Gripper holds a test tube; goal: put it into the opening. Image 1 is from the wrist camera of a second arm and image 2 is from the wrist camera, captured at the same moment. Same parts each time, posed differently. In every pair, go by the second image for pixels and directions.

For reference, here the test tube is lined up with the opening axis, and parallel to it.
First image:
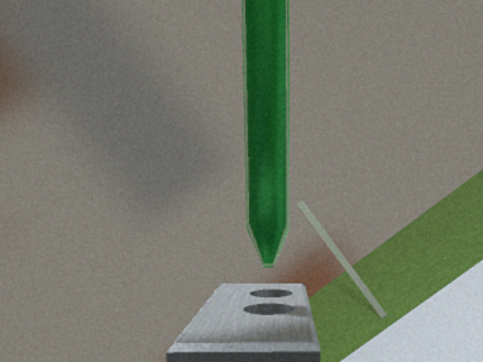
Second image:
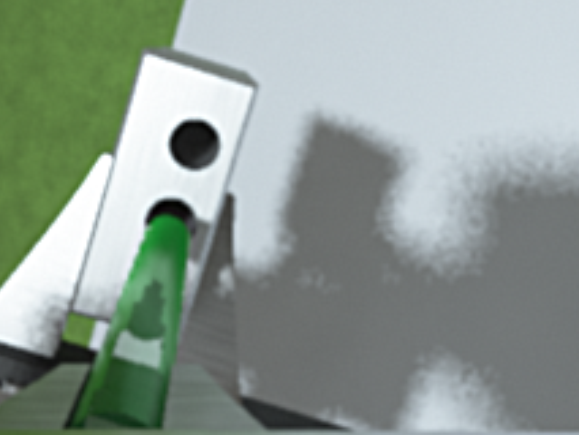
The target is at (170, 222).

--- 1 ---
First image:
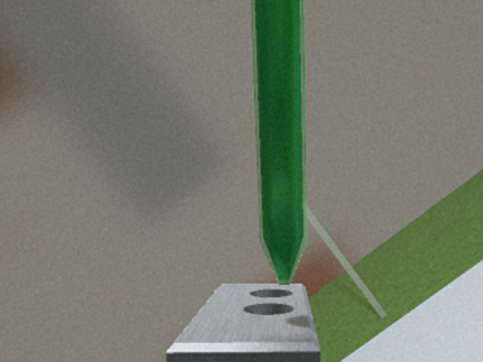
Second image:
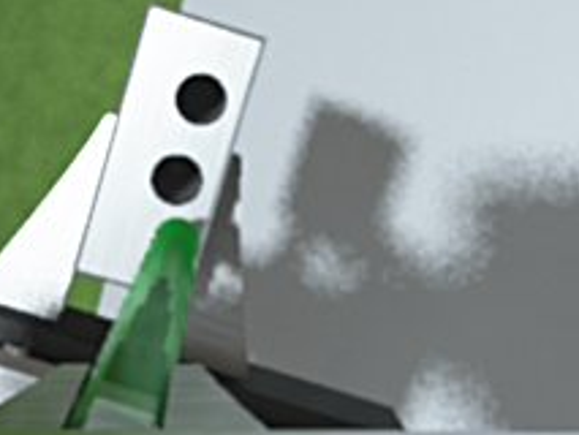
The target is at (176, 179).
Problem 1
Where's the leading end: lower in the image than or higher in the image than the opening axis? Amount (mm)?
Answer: lower, 8.9 mm
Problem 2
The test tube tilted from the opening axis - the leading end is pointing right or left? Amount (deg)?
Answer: right, 1 degree
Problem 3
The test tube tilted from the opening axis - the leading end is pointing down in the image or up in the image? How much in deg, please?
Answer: 0 degrees
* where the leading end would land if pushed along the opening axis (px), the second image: (180, 225)
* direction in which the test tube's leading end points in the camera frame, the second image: [0.01, -0.17, 0.99]
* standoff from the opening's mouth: 6.6 mm

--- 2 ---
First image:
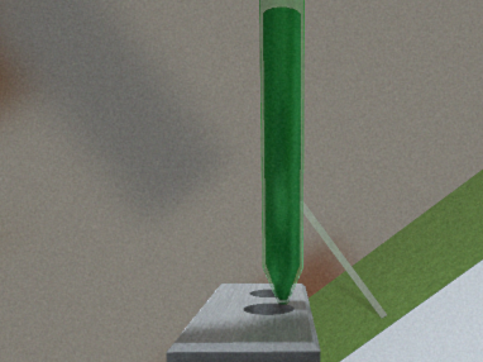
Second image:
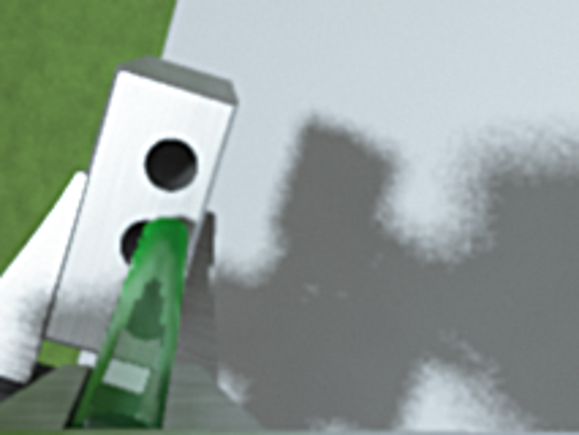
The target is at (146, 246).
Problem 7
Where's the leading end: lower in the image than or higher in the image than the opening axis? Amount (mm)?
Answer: higher, 3.1 mm
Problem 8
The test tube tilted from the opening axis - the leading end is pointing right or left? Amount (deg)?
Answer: 0 degrees
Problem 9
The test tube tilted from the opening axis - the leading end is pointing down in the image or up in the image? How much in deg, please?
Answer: 0 degrees
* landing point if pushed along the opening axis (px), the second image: (167, 230)
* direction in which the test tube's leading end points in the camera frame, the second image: [-0.02, -0.17, 0.99]
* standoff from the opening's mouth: 0.2 mm

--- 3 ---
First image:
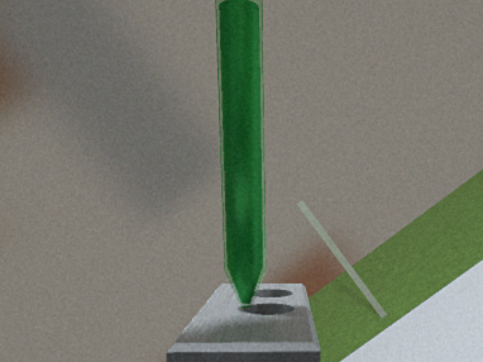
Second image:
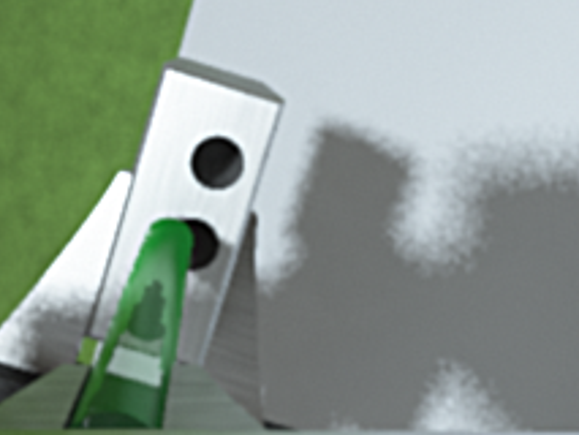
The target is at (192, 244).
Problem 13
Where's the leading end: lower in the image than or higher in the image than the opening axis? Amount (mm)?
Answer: higher, 2.5 mm
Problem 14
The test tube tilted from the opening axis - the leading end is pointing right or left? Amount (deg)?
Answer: 0 degrees
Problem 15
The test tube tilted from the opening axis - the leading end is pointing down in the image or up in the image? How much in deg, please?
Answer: 0 degrees
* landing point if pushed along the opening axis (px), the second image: (170, 231)
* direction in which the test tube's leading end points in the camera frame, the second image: [-0.01, -0.17, 0.99]
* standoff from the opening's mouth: 0.2 mm

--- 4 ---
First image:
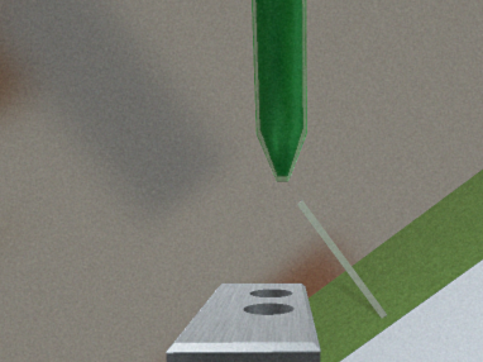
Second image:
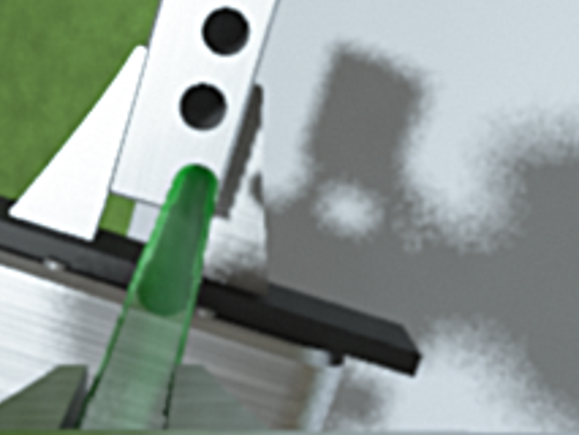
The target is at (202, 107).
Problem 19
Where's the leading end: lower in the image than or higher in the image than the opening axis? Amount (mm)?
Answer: lower, 9.6 mm
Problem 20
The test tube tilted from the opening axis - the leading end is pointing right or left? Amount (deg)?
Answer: right, 2 degrees
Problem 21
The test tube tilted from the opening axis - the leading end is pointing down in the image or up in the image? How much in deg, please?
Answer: up, 5 degrees
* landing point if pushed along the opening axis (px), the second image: (203, 152)
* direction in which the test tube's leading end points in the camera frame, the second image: [0.05, -0.30, 0.95]
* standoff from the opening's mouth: 24.7 mm
